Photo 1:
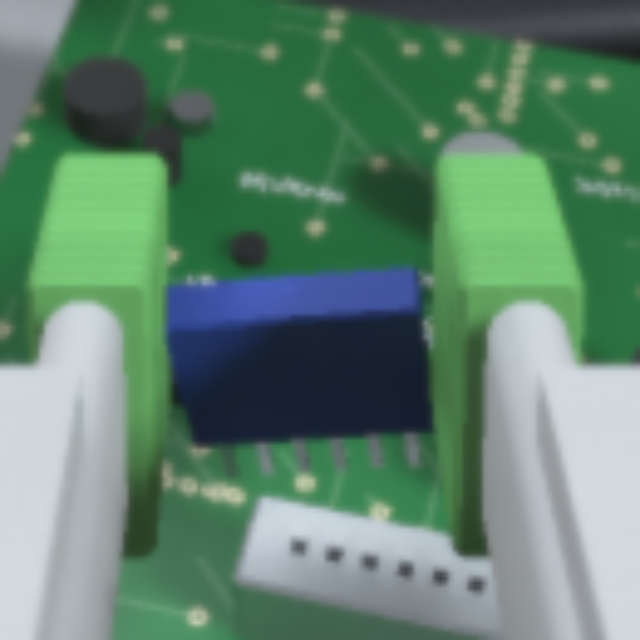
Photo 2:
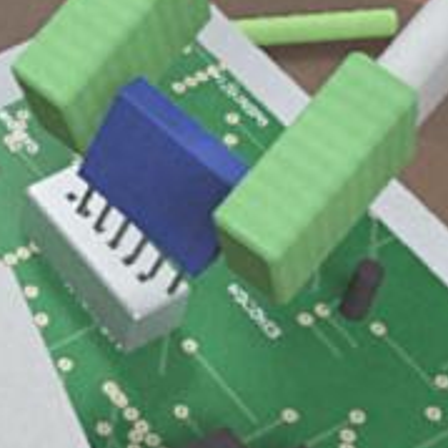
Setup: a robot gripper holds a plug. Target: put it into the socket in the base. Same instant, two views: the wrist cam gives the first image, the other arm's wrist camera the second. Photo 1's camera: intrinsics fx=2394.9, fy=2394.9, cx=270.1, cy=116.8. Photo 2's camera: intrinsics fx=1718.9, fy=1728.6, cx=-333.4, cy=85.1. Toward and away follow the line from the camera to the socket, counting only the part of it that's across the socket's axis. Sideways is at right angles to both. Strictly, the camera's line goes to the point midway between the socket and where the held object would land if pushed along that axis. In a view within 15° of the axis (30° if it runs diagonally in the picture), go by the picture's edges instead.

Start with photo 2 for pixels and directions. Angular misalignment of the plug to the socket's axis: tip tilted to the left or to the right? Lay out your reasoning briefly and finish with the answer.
Tip at (123, 251)
20 mm back along its center line: (190, 139)
If it were straight, that would be at (155, 132)
The difference has a component of 35.7 px to the right
At about 10.59 px/mm, that's 35.7 / 10.59 = 3.4 mm
Its top leans asin(3.4 / 20) = 10° that way, so its tip points to the left
Final answer: left
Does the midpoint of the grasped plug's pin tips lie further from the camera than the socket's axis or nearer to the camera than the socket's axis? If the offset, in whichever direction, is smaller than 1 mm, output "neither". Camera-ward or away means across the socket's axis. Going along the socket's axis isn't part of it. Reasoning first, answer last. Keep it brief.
Photo 2: tip at (123, 251), socket at (106, 236)
Photo 1: tip at (323, 466), socket at (386, 565)
Let g be the gap along the axis, d the offset away from photo 2's camera, and s the offset to the right in photo 2
s ≈ 2.2 mm
In photo 2 it looks -1.1 mm out along the axis: 0.61 g + 0.79 d - 0.01 s = -1.1
In photo 1 it looks 6.2 mm out along the axis: 0.56 g - 0.68 d - 0.47 s = 6.2
Solving: g = 5.8 mm, d = -5.9 mm
Final answer: nearer
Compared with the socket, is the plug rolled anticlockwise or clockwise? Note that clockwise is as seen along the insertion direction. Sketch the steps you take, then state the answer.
Across its tip, its midline runs from (76, 209) to (172, 294)
Matched to the socket, that would run from (87, 203) to (162, 301)
So it's rolled about 13° anticlockwise
Final answer: anticlockwise
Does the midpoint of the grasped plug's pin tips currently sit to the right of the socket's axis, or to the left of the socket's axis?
right
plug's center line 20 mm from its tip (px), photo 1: (292, 305)
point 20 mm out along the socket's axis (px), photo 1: (405, 389)
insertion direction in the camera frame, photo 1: [-0.03, 0.70, 0.72]
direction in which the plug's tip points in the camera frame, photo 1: [0.11, 0.62, 0.77]
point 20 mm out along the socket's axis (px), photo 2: (134, 122)
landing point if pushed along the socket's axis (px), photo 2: (115, 282)
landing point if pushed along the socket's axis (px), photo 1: (319, 515)
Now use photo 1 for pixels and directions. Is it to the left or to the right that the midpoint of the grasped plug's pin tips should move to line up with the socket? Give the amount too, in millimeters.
right, 5.0 mm
